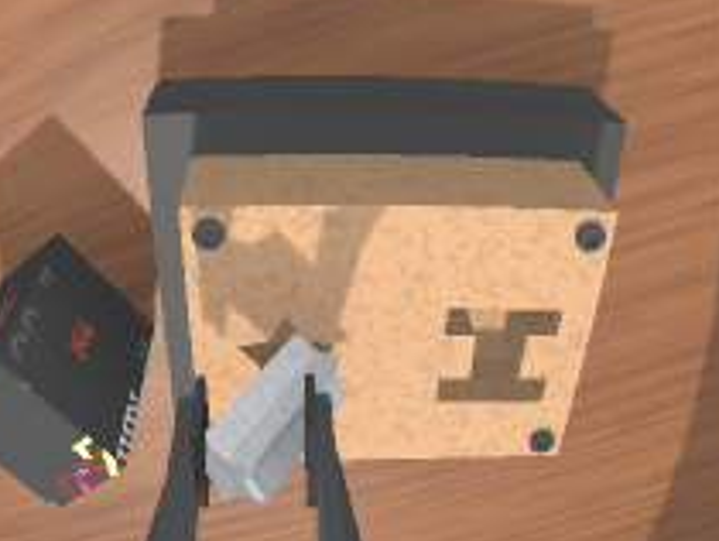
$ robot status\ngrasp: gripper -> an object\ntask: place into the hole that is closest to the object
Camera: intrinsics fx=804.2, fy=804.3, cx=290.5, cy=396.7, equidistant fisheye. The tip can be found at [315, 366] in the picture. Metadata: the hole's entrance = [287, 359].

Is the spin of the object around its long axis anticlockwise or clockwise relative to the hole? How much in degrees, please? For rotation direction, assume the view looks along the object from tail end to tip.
anticlockwise, 27 deg
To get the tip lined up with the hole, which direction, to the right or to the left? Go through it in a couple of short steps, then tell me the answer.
Tip at [315, 366], hole at [287, 359]
Gap along the axis ≈ 6.6 mm
Pushed straight in, it lands at [314, 347]
Its miss has a component of 27.6 px to the right
Scale that way ≈ 4.64 px/mm
Offset = 27.6 / 4.64 = 5.9 mm
=> left
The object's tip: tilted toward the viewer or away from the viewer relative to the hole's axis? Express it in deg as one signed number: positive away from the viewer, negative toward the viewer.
-2
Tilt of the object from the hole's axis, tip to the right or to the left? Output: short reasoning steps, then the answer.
Tip at [315, 366]
30 mm back along its center line: [239, 458]
If it were straight, that would be at [321, 468]
The difference has a component of 82.5 px to the left
At about 5.49 px/mm, that's 82.5 / 5.49 = 15.0 mm
Its tail end leans asin(15.0 / 30) = 30° that way, so its tip points to the right
=> right
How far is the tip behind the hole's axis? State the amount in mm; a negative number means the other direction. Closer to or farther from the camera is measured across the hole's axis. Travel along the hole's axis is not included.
-2.8
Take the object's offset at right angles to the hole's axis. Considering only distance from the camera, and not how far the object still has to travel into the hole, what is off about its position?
It is too close to the camera
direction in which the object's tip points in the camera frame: [0.49, -0.59, 0.64]
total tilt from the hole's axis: 30 deg
